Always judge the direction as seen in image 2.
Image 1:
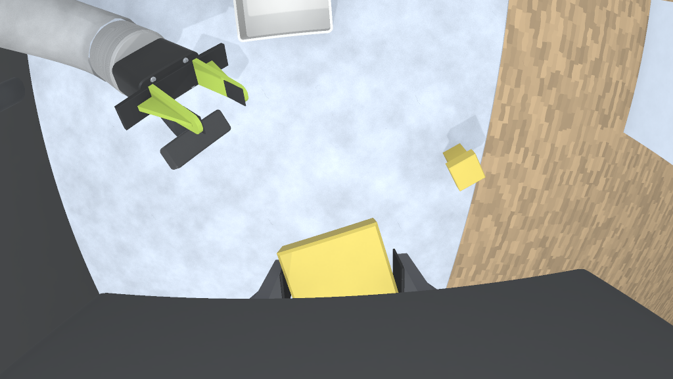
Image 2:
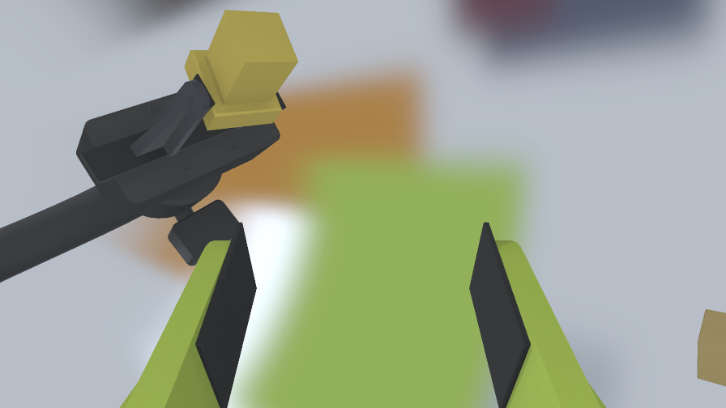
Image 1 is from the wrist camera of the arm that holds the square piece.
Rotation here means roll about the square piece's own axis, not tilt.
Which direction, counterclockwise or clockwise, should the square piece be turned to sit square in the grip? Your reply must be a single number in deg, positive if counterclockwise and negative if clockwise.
+14.8
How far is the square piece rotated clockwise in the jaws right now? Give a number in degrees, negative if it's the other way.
+14.8
